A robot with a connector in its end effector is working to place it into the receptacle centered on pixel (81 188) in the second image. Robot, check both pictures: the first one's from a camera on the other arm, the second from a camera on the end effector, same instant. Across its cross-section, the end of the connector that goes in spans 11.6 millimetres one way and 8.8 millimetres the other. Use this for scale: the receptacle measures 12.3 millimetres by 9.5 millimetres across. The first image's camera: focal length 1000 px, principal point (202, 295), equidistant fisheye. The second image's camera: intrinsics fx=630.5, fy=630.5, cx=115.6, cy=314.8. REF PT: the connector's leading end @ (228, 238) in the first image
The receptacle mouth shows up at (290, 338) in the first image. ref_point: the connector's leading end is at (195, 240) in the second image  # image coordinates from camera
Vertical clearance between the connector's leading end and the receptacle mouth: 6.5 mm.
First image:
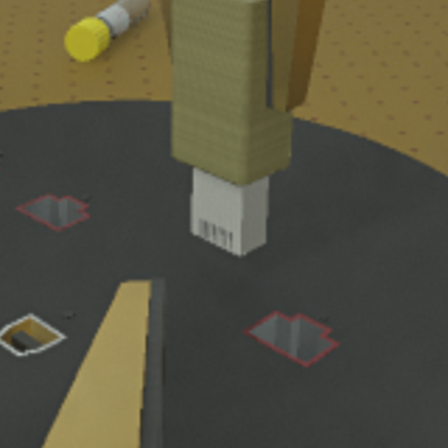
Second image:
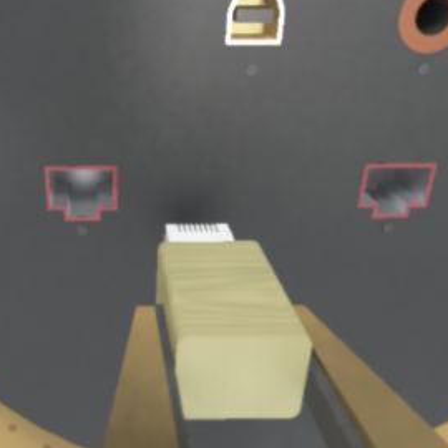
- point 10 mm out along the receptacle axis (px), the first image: (294, 286)
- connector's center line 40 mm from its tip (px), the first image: (234, 21)
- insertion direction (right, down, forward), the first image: [-0.01, 0.84, 0.54]
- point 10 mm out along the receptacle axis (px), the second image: (79, 206)
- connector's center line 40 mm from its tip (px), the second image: (232, 353)
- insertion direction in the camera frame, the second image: [-0.02, -0.49, 0.87]
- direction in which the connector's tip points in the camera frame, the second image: [-0.02, -0.49, 0.87]
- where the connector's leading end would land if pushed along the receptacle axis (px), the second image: (191, 227)
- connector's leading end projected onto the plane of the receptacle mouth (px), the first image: (227, 270)

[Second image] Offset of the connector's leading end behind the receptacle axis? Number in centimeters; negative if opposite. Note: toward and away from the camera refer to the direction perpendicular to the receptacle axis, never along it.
1.1

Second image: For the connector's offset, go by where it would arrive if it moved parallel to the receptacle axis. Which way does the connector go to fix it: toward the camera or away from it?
Toward the camera, 11 mm.

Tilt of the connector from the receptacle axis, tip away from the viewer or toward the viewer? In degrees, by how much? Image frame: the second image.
0°
